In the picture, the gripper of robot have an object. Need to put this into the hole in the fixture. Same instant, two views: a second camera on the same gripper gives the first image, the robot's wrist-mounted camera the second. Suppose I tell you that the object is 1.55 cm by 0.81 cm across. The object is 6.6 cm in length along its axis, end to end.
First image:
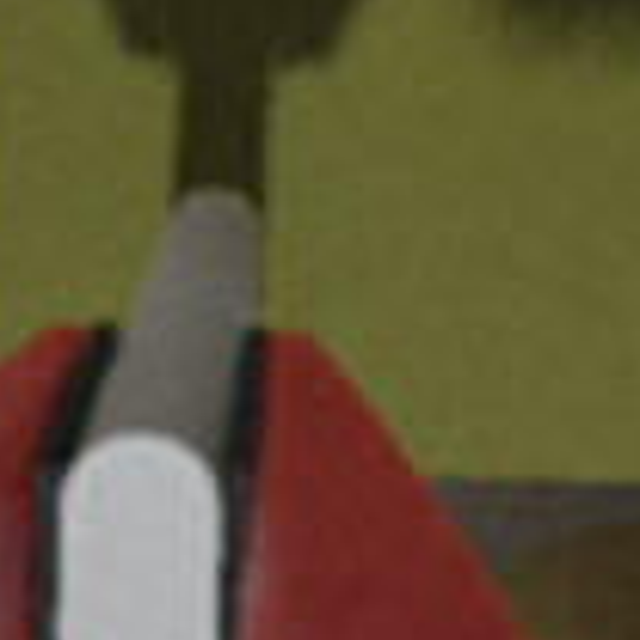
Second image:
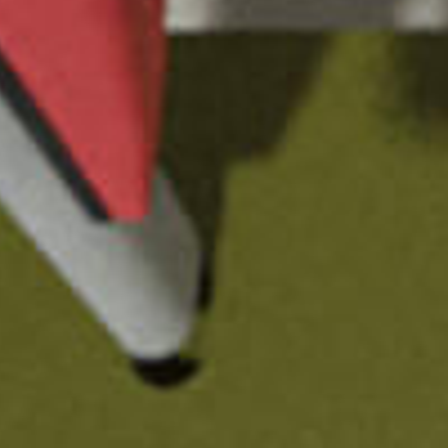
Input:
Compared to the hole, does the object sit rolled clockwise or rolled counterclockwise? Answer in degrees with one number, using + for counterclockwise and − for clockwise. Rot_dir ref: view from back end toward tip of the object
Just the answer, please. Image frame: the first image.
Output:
0.1
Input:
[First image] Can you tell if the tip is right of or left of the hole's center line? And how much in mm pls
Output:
0 mm
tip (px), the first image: (211, 282)
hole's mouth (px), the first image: (213, 274)
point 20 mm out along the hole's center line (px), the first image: (199, 331)
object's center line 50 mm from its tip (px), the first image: (163, 475)
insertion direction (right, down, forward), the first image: [-0.04, -0.16, 0.99]
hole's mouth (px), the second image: (171, 319)
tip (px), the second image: (158, 286)
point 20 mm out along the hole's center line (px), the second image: (124, 252)
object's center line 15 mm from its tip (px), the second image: (121, 232)
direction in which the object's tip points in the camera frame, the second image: [0.00, 0.41, 0.91]
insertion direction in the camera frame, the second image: [0.00, 0.41, 0.91]
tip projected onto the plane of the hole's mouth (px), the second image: (174, 310)
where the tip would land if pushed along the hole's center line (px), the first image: (216, 263)
